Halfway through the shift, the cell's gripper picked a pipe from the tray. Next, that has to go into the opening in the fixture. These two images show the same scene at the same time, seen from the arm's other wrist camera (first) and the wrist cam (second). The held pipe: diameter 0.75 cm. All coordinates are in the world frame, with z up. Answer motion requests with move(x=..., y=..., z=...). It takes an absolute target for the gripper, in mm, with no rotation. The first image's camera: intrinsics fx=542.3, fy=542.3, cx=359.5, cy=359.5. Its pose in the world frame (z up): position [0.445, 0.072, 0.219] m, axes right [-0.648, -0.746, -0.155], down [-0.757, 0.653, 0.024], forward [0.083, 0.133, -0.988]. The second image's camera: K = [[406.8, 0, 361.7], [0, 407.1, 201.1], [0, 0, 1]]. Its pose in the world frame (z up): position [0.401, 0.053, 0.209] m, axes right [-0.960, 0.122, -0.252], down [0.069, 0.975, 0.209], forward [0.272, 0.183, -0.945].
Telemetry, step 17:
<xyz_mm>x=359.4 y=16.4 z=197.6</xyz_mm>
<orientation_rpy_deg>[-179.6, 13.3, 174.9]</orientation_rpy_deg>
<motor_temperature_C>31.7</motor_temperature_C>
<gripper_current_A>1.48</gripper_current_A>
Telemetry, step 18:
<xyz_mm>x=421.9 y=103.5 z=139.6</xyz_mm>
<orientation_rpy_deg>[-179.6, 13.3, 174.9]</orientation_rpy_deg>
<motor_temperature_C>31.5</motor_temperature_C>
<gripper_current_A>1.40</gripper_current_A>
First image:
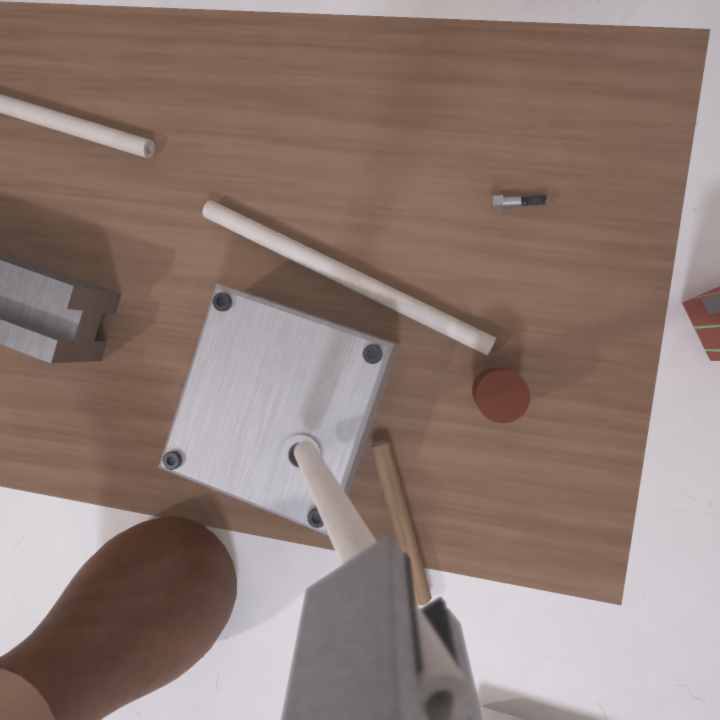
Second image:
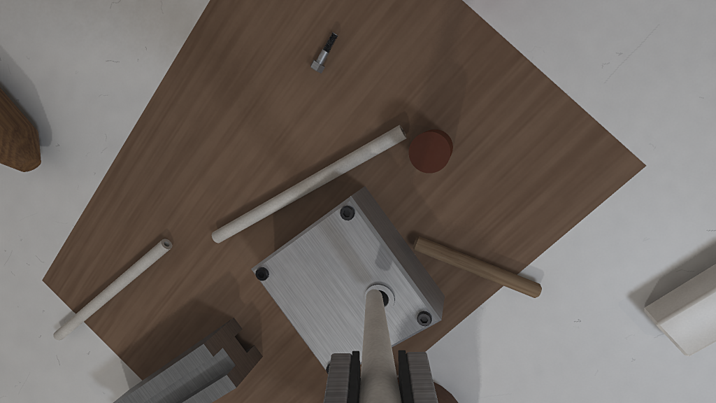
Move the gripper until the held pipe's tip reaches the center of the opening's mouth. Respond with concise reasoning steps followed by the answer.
Now at x=421.9 y=103.5 z=139.6
Move by x=0.3 y=5.2 z=-9.5
x: 421.9 + 0.3 = 422.2
y: 103.5 + 5.2 = 108.7
z: 139.6 - 9.5 = 130.1
Final answer: move(x=422.2, y=108.7, z=130.1)
